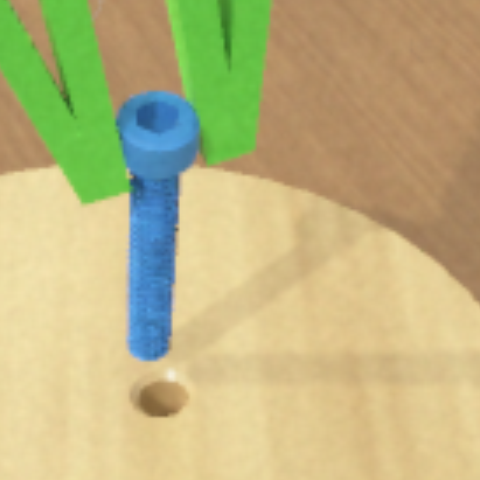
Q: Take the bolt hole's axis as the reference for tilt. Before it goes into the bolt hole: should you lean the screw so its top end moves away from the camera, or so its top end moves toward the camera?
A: away
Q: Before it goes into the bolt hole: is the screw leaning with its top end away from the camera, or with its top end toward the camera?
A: toward
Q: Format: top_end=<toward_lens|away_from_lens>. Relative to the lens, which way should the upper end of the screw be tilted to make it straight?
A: top_end=away_from_lens
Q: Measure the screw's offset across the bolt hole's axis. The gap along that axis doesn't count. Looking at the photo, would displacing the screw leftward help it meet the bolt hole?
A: No
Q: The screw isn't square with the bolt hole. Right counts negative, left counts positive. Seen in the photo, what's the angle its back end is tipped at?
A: -6°
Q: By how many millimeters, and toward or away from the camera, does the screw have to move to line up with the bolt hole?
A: 3.2 mm toward the camera.
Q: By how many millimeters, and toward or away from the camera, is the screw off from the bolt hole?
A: 3.2 mm away from the camera.
